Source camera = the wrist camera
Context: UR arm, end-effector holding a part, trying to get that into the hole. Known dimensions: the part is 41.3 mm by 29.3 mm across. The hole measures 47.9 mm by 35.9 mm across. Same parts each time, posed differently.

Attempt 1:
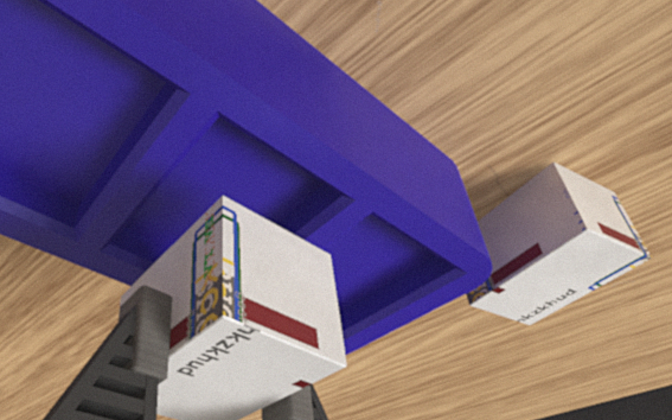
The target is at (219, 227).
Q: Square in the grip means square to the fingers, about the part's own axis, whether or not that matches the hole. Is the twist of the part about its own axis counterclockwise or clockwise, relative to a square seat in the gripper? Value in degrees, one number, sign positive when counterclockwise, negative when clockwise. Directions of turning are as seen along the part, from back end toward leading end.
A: 0

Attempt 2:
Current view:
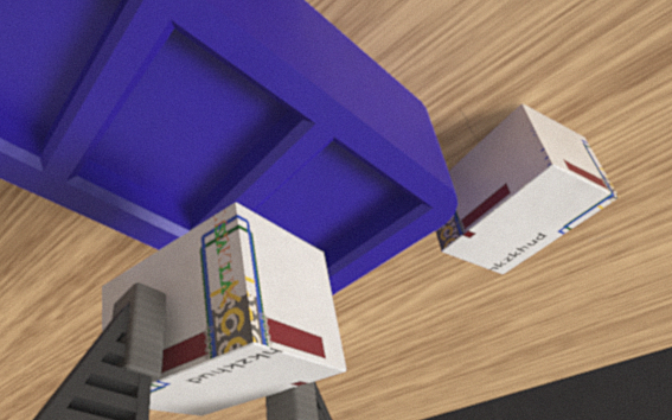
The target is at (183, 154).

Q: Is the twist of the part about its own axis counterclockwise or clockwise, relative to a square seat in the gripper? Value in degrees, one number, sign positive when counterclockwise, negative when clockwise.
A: -10

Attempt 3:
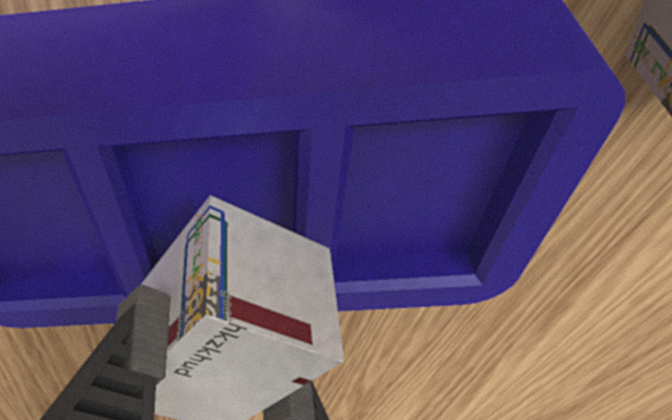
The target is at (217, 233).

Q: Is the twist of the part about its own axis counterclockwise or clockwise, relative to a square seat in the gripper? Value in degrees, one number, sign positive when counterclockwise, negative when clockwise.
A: 6

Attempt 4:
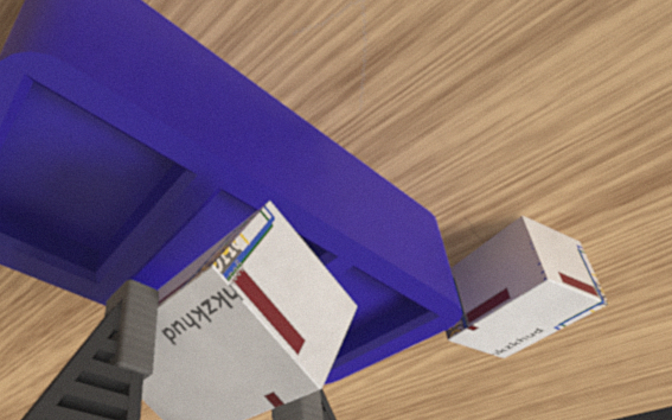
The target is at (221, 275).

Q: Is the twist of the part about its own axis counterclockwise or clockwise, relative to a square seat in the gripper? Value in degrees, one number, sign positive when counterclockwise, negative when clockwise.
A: -3
